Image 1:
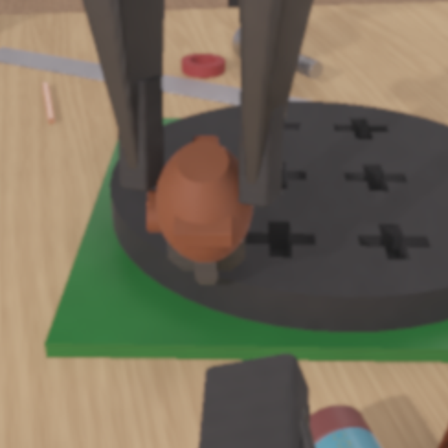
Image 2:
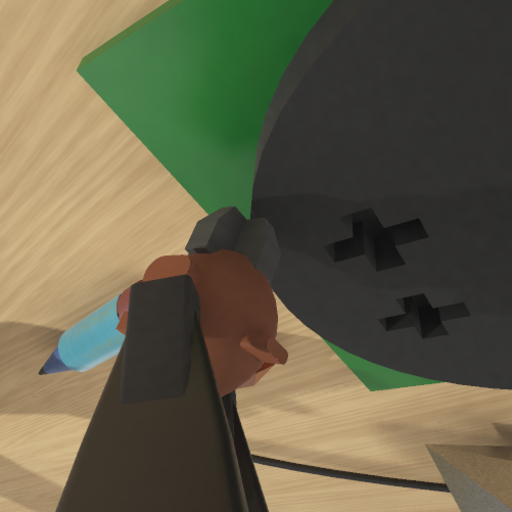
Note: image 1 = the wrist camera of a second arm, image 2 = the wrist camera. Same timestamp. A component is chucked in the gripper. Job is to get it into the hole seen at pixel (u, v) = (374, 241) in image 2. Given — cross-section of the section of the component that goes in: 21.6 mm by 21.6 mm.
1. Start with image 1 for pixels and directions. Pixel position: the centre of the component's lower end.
[207, 266]
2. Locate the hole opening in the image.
[279, 238]
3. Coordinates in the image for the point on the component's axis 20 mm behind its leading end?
[205, 217]
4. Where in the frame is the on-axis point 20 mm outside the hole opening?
[282, 181]
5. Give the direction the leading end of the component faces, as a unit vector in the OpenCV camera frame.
[-0.04, 0.64, 0.77]
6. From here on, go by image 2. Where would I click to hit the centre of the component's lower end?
[244, 225]
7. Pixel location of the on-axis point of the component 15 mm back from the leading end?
[222, 279]
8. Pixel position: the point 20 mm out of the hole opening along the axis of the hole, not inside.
[381, 313]
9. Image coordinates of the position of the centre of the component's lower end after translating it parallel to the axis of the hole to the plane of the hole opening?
[245, 214]
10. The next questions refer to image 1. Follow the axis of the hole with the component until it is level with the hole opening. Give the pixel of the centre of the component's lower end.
[207, 275]
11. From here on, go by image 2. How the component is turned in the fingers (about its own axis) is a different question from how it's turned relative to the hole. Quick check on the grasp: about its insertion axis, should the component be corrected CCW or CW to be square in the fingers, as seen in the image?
CW
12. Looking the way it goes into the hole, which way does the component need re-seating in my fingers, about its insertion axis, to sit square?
Clockwise
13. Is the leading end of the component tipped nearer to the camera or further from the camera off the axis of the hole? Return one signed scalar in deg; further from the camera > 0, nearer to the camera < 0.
-7
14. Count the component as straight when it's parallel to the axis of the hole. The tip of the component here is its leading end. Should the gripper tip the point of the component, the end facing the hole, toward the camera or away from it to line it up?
Away from it
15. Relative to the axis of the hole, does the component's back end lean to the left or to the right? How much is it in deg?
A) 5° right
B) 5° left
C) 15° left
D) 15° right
C
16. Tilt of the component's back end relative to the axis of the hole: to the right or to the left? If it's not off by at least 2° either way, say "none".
Left
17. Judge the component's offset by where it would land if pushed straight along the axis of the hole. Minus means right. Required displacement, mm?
-30 mm
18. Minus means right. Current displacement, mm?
30 mm
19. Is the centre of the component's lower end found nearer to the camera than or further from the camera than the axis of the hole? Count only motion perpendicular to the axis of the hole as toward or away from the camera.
Nearer
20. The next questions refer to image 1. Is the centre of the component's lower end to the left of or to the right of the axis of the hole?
Left
